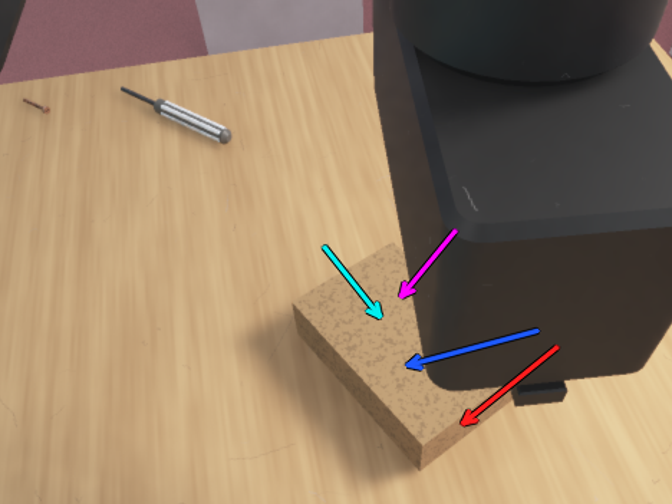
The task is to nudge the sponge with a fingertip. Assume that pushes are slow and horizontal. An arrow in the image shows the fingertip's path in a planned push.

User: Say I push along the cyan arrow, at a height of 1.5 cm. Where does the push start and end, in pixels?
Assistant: From [324, 247] to [379, 316]

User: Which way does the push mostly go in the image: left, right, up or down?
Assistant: down

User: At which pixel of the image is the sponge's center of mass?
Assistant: [405, 348]

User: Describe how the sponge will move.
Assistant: It slides along with almost no turn.
